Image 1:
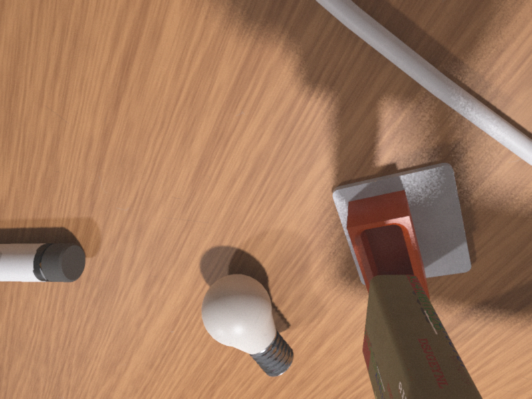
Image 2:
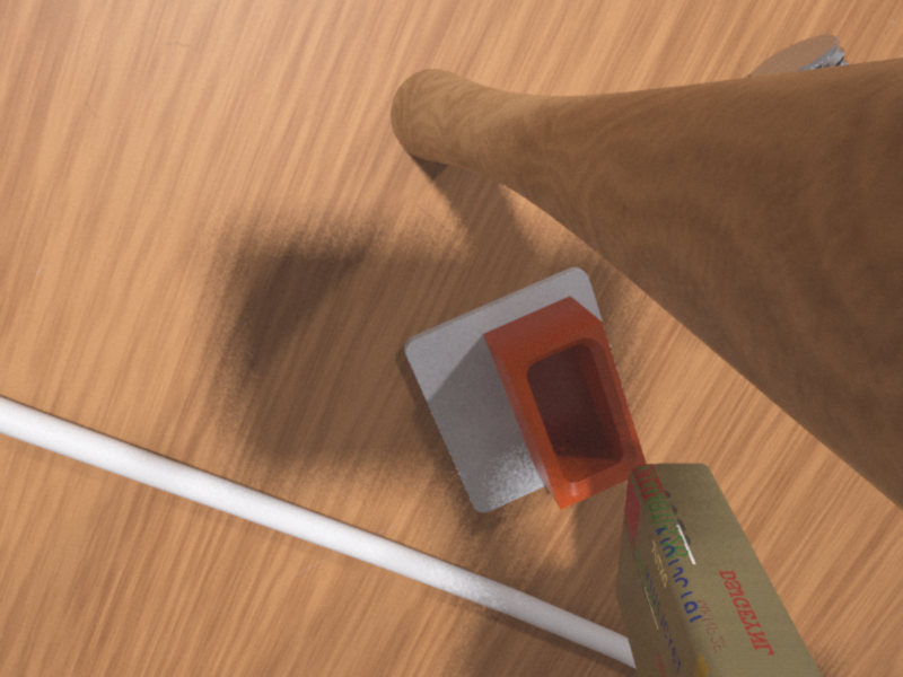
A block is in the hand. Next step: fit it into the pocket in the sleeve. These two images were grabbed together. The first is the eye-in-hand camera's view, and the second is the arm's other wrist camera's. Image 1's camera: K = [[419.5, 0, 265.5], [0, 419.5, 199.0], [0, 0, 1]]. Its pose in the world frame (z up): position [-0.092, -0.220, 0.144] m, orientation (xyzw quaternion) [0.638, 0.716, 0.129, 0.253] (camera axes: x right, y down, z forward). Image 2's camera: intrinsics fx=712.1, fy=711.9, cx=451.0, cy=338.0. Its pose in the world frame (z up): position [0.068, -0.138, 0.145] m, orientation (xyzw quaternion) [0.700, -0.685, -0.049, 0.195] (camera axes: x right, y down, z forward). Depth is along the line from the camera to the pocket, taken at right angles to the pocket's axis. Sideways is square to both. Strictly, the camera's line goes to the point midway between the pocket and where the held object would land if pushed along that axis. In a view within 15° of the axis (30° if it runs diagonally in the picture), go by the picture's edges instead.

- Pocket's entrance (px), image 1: (389, 264)
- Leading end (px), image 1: (388, 316)
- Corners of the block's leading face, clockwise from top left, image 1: (370, 274), (419, 273), (405, 354), (361, 355)
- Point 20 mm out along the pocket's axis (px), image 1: (392, 305)
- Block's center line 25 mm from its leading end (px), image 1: (416, 389)
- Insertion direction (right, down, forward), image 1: [0.20, -0.51, 0.84]
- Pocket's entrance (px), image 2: (580, 420)
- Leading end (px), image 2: (660, 534)
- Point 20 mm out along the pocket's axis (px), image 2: (620, 469)
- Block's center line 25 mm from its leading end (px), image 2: (708, 657)
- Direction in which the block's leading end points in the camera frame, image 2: [0.00, -0.43, 0.90]
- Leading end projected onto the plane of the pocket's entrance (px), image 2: (590, 445)
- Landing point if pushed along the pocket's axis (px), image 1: (384, 250)
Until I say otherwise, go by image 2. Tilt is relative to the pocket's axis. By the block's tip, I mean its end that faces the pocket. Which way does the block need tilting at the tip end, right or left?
Left
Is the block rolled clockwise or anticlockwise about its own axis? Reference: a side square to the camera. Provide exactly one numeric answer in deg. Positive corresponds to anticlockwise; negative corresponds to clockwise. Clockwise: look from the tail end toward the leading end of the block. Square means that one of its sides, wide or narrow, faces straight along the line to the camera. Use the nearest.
-22
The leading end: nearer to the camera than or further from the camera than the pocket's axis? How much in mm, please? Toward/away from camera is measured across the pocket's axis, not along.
Further, 6.5 mm
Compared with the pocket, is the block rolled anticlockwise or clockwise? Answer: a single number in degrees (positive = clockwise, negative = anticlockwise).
+19
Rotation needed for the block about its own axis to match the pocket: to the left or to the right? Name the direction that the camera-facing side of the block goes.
Left
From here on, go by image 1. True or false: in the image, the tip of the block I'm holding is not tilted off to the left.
False
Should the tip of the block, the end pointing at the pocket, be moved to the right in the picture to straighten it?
Yes
